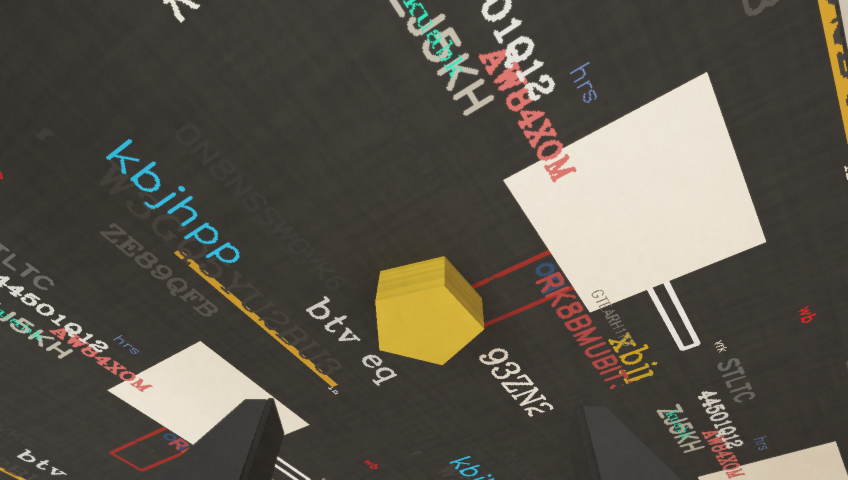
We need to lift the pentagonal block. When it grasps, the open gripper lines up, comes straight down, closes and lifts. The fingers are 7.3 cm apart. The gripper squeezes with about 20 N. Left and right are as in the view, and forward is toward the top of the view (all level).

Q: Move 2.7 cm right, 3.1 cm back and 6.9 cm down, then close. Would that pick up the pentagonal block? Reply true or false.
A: false

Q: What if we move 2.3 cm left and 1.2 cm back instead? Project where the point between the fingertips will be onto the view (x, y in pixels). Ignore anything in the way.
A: [337, 443]

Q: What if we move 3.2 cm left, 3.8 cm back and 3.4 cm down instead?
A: [334, 396]

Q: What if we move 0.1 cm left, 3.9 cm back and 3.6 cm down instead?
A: [425, 395]
